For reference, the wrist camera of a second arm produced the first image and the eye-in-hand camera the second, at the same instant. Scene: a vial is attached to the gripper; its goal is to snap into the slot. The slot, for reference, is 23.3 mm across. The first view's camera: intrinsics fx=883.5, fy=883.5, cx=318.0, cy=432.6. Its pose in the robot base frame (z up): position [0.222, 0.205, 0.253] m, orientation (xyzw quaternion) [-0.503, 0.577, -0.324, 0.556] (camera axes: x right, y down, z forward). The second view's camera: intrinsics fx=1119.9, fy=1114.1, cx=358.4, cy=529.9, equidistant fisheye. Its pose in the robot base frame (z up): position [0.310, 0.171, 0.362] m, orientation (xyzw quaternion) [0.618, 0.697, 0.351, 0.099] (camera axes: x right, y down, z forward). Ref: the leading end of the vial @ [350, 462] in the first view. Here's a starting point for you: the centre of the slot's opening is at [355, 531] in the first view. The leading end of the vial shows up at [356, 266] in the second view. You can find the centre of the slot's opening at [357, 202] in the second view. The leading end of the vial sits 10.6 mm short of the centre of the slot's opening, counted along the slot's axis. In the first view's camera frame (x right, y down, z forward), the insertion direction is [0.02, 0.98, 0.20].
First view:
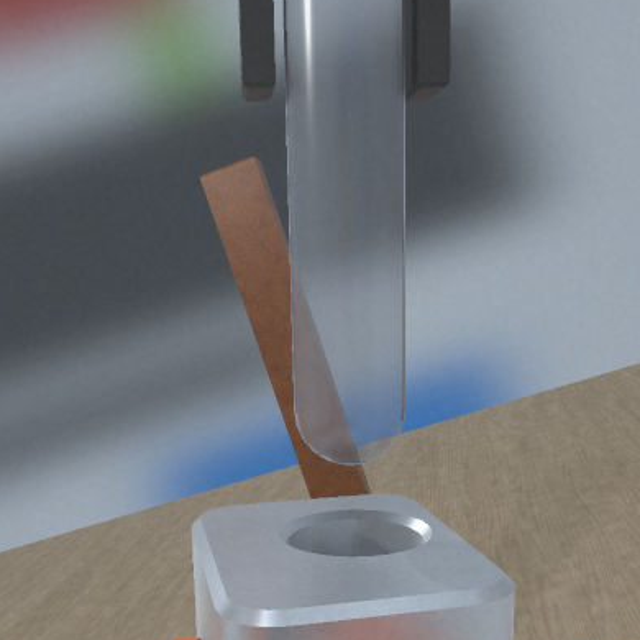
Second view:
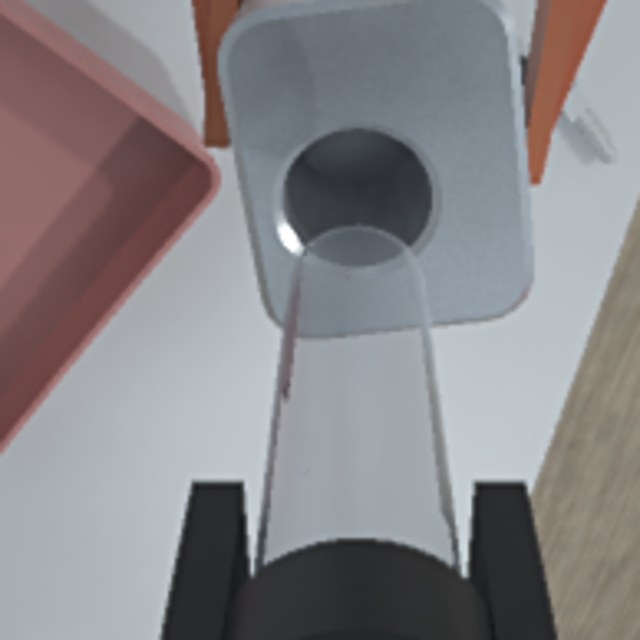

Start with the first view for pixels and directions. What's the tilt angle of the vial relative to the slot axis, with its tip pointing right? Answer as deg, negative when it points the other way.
0
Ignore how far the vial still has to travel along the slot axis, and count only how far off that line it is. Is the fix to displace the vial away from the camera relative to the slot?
No
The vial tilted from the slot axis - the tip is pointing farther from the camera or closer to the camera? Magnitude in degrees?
0 degrees
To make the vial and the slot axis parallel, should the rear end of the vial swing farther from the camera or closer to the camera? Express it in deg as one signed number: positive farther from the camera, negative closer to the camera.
0
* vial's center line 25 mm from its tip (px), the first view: [348, 319]
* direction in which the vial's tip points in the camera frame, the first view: [0.02, 0.98, 0.20]
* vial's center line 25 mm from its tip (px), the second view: [356, 344]
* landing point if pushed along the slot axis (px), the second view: [356, 239]
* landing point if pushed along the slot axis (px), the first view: [351, 520]
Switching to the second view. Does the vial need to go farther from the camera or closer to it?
Closer to the camera, by 6.3 mm.
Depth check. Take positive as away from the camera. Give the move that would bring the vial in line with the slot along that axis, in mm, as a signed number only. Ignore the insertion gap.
-6.3
